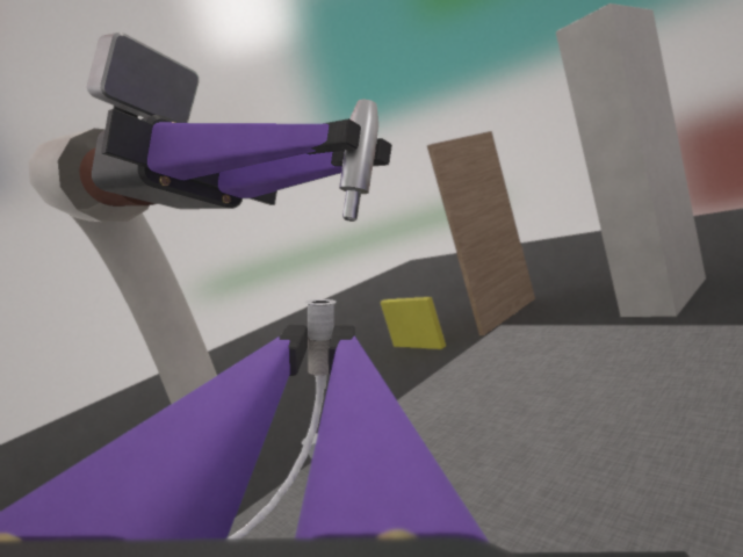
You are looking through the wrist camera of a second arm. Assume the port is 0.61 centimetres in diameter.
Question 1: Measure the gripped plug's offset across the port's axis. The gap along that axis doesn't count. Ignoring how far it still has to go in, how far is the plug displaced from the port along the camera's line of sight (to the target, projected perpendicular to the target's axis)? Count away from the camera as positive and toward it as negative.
+13 mm
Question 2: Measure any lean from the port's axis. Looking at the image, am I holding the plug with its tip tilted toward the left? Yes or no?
Yes
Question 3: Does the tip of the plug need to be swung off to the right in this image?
Yes.
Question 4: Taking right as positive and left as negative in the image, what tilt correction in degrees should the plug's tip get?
9°
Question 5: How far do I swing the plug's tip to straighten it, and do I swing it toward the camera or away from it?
9°, away from the camera
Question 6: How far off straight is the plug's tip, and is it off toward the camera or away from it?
9°, toward the camera
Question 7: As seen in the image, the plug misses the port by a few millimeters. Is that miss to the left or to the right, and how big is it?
To the right, 10 mm
